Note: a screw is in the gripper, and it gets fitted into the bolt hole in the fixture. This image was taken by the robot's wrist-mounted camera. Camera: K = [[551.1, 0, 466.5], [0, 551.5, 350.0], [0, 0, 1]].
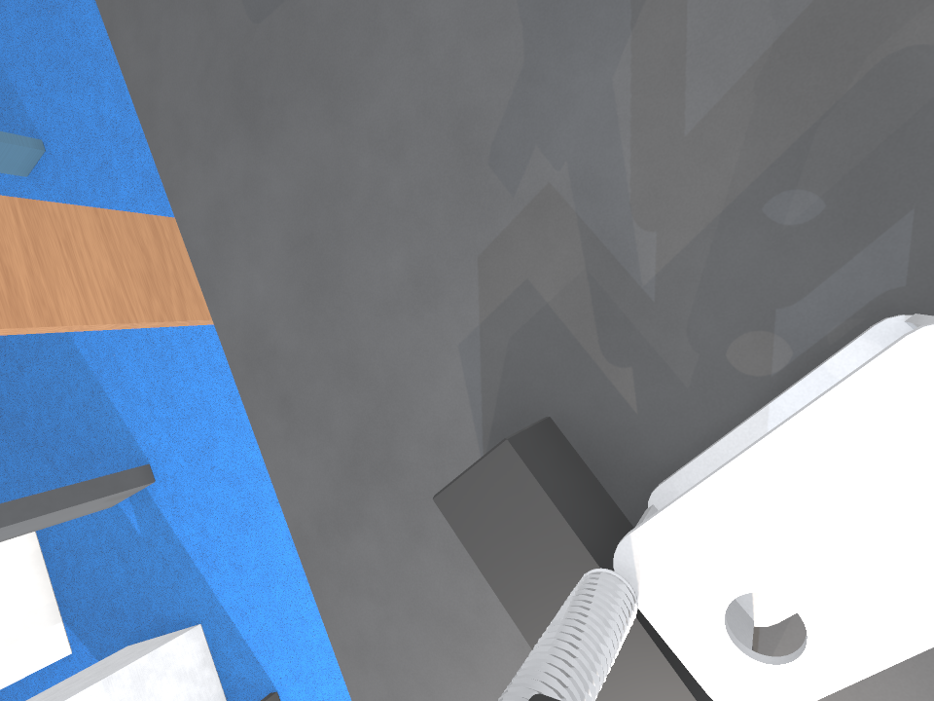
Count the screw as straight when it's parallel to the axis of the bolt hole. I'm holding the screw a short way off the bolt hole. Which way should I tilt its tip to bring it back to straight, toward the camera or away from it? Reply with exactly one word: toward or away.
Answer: away
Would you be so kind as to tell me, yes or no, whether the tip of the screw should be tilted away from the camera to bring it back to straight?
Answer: Yes
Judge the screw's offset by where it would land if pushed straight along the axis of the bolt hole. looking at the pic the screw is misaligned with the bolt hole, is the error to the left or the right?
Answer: to the left
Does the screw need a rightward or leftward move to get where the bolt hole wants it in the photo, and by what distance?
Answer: Rightward, 34.6 mm
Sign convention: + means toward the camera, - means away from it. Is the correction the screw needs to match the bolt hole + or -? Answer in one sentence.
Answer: The correction is +.
